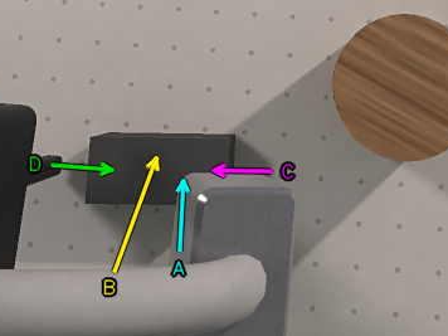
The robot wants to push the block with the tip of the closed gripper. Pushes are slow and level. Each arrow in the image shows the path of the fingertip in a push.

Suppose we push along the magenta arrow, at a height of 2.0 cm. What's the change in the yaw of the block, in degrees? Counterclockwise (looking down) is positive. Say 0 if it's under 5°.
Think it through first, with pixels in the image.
The push goes from (270, 171) to (213, 170).
In the image, it goes mostly left.
The center of mass is at (163, 167). Projected to the push's height, it's at (159, 169).
The push's line passes through the center of mass.
Pushing left, through the center of mass, slides it with almost no turn.
Answer: 0
